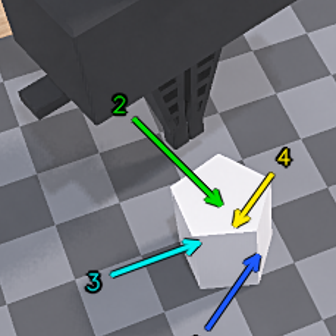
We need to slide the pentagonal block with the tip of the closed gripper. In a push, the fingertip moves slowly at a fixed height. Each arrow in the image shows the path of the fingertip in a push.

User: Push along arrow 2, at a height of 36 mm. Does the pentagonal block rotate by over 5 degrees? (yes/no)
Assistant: no
